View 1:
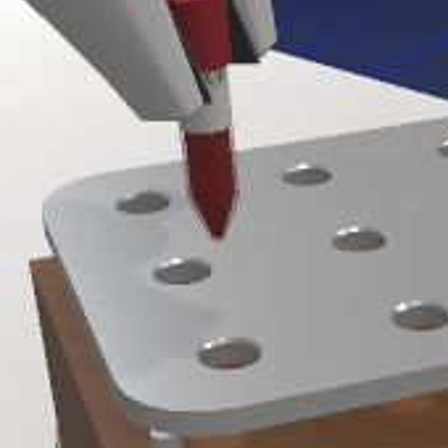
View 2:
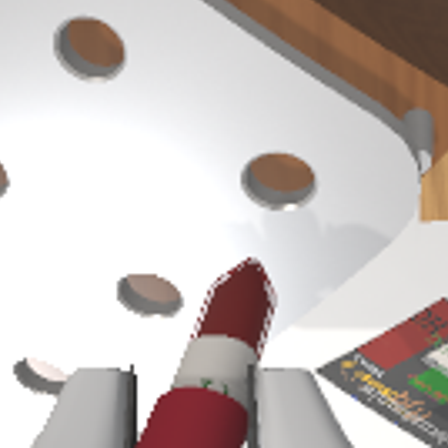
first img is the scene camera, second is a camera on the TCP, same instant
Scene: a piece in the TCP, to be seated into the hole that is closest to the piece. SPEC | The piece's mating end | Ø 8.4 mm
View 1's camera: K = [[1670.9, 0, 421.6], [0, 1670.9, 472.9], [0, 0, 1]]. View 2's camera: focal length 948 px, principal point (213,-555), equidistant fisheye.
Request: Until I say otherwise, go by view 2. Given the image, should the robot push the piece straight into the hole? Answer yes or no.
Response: Yes. It's lined up and straight, so push it straight in.
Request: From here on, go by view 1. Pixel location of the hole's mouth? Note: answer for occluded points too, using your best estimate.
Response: (230,353)
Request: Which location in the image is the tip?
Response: (218,240)
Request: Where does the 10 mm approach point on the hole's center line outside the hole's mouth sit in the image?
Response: (224,301)
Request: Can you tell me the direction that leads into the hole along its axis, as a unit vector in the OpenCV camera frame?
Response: [0.03, 0.84, 0.54]
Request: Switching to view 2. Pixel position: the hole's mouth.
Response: (279,181)
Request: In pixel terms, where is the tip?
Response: (253,262)
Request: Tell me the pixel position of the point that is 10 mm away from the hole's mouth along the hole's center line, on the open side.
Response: (268,217)
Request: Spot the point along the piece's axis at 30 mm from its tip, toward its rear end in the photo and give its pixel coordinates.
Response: (201,414)
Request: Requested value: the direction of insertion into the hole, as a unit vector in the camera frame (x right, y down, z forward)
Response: [0.21, 0.18, 0.96]
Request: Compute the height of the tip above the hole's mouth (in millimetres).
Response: 21 mm
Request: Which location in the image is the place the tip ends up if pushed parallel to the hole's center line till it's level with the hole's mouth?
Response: (278,181)
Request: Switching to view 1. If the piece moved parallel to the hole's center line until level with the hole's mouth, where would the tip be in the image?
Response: (230,353)
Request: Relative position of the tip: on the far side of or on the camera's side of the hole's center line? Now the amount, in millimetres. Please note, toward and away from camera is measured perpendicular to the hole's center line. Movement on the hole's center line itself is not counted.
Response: 0 mm
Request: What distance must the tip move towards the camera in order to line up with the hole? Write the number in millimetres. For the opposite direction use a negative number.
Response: 0
